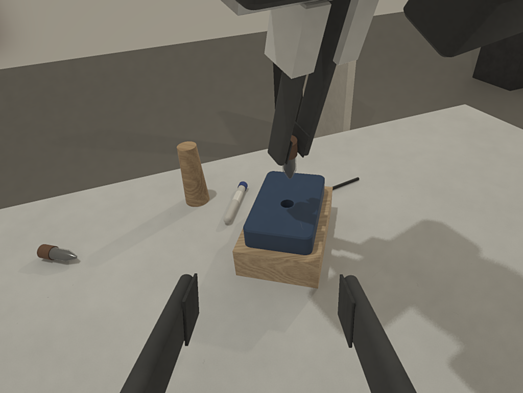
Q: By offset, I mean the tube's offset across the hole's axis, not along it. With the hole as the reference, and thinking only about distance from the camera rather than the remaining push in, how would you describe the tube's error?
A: Closer to the camera than the target

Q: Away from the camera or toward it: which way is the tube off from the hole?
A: toward

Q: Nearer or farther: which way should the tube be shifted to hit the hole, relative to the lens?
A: Farther

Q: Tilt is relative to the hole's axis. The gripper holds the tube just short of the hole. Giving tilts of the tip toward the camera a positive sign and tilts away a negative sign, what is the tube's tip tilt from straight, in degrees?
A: -13°

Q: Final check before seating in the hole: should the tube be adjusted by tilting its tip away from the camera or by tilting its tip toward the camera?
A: It should be adjusted by tilting its tip 13° toward the camera.

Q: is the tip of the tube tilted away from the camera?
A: yes

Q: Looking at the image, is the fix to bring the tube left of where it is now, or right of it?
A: The fix is to bring it left.
